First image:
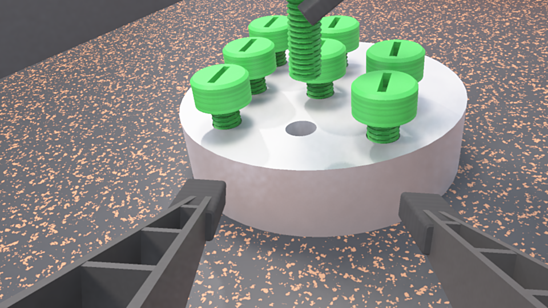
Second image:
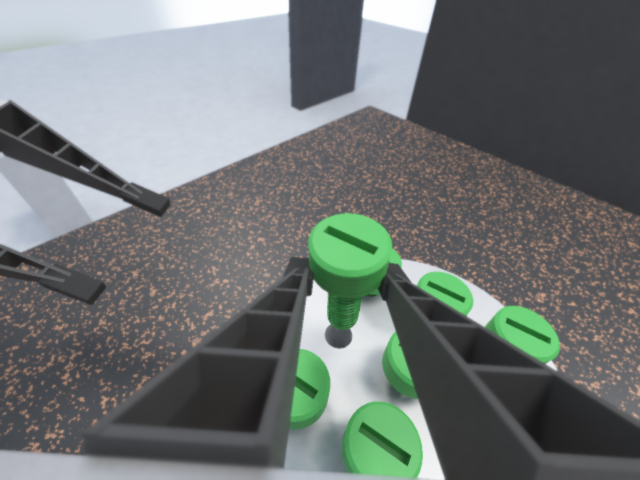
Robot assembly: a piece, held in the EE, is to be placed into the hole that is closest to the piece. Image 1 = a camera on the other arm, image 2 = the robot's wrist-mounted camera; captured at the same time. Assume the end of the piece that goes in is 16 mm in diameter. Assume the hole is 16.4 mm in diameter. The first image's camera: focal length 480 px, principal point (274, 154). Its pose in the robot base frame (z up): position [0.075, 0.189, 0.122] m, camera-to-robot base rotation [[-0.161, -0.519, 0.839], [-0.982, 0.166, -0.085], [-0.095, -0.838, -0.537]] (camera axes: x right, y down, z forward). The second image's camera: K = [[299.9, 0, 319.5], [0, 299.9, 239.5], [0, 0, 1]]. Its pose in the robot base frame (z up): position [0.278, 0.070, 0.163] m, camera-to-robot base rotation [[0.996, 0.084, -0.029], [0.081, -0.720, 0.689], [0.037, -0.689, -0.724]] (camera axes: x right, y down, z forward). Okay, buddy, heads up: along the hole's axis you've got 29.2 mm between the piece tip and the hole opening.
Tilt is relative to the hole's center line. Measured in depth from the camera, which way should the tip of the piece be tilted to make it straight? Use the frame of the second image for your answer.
Toward the camera

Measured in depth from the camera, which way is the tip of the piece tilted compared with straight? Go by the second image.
Away from the camera

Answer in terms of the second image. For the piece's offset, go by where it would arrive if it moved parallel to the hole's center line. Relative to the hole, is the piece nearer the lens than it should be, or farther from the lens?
Nearer

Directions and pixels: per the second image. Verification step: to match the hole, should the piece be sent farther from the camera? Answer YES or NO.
YES
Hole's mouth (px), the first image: (300, 128)
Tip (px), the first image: (305, 74)
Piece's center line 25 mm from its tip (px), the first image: (304, 24)
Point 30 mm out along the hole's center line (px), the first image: (296, 74)
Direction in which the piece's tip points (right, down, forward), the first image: [0.05, 0.82, 0.57]
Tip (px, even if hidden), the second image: (342, 316)
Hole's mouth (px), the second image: (338, 335)
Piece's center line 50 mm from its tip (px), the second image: (348, 253)
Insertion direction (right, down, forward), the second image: [-0.04, 0.69, 0.72]
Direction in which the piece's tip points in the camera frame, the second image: [0.01, 0.66, 0.75]
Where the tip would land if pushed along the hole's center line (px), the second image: (337, 341)
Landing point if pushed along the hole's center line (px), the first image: (308, 127)

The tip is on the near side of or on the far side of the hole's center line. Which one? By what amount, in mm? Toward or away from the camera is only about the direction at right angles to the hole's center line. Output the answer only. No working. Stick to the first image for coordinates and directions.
Far side, 0.5 mm

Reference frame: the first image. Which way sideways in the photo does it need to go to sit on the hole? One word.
left

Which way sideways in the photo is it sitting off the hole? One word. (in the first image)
right

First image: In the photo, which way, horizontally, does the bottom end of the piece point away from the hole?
Left

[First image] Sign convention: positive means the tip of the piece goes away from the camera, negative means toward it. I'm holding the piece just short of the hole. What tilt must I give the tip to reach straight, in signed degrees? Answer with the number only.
-2
